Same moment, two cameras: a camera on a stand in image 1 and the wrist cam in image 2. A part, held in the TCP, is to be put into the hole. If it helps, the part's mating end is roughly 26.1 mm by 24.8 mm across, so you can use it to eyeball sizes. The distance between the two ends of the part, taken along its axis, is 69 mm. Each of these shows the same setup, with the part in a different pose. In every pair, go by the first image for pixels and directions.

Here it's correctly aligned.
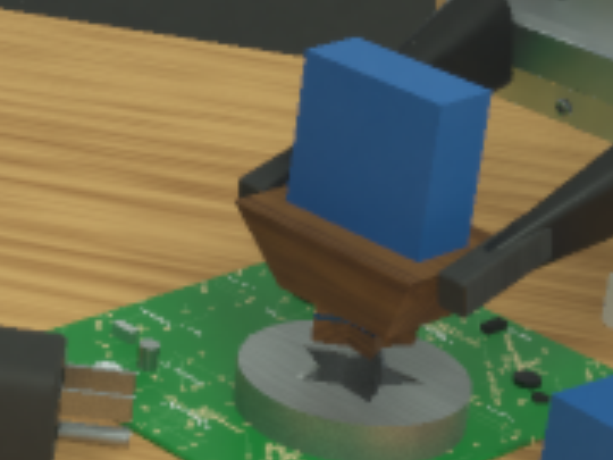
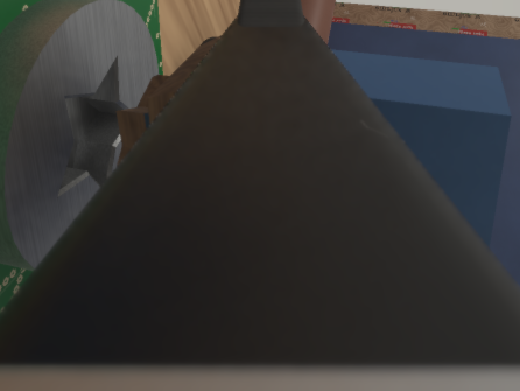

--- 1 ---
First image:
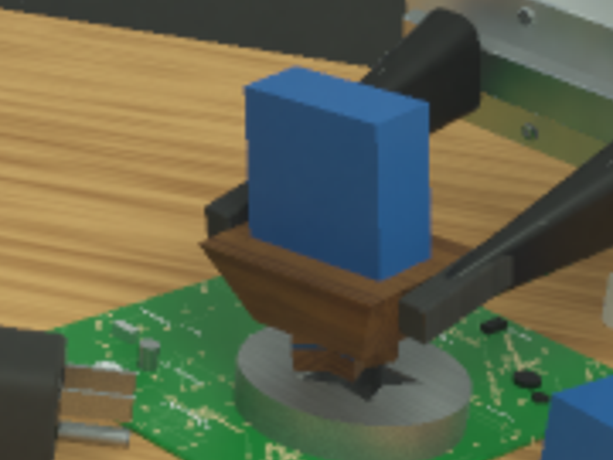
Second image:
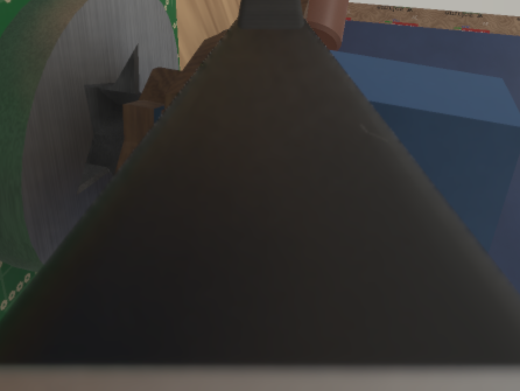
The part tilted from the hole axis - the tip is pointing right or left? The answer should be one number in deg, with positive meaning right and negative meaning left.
8.5
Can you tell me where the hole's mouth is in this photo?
(354, 370)
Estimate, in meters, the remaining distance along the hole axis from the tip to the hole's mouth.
0.003 m

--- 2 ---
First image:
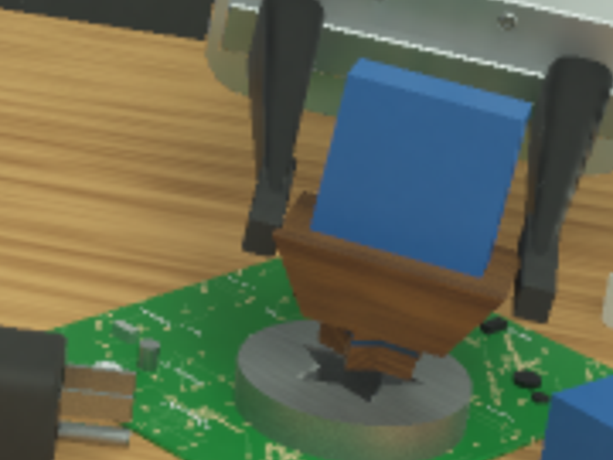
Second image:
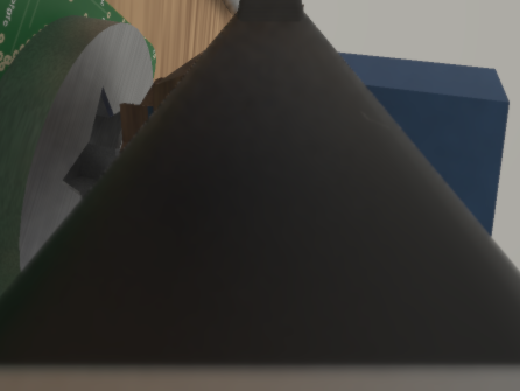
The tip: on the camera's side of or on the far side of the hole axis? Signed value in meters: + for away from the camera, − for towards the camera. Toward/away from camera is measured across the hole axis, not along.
-0.005
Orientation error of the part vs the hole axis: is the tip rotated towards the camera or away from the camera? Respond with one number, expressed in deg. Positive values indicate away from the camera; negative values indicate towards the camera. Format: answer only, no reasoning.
-5.2
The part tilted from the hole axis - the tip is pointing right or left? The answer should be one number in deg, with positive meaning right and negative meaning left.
-5.7
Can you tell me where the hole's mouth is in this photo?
(354, 370)
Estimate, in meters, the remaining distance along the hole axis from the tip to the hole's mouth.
0.006 m
